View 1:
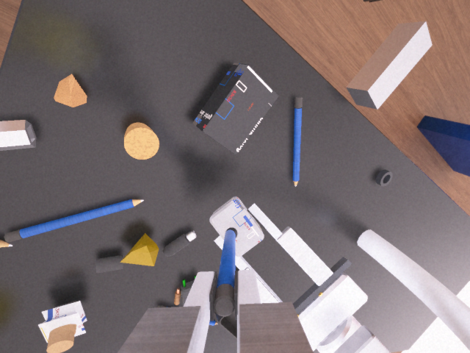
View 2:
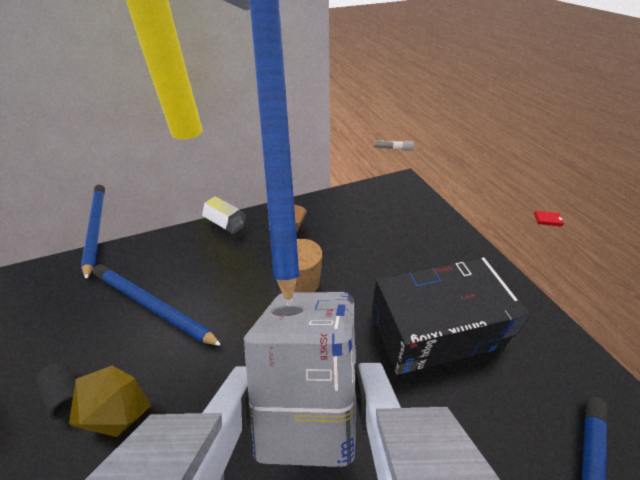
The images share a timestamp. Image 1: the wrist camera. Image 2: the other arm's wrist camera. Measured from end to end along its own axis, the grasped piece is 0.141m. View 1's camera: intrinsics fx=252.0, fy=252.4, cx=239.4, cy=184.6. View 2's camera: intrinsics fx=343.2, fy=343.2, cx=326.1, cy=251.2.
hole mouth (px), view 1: (231, 233)
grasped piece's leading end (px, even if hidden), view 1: (230, 231)
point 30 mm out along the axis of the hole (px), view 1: (230, 240)
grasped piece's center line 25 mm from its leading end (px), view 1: (229, 238)
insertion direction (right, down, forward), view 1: [-0.01, -0.03, 1.00]
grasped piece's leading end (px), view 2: (289, 306)
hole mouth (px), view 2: (287, 310)
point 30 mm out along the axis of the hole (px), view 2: (282, 235)
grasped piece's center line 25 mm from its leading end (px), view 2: (284, 245)
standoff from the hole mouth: 0.9 mm
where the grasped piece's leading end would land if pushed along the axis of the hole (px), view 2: (289, 308)
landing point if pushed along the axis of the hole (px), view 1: (230, 231)
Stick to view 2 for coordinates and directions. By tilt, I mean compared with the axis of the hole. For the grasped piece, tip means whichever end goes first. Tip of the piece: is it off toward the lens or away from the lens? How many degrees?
Away from the lens, 1.8°
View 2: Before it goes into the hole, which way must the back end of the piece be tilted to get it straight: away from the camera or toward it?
The back end must be tilted 1.8° away from the camera.
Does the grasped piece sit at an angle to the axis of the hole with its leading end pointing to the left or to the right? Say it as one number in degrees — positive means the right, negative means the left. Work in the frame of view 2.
+1.1
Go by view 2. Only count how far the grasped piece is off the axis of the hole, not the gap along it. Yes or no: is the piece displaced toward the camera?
No
